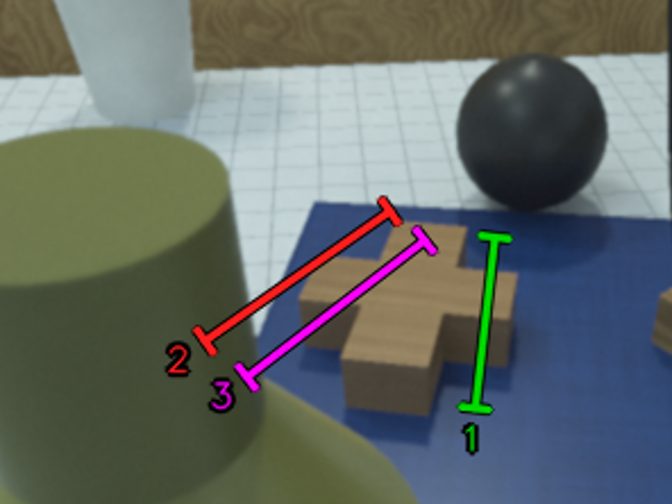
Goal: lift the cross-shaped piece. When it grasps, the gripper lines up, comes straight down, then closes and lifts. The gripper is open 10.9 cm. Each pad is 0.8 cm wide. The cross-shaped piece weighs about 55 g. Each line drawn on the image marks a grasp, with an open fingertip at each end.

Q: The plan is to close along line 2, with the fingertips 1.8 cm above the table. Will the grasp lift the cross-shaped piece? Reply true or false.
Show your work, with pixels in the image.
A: Open fingertips: [205, 340] and [389, 211]
Way in: clear.
The fingers overlap it by 0.4 cm from their tips.
They only catch its edge, so the first finger pushes it aside.
Answer: false
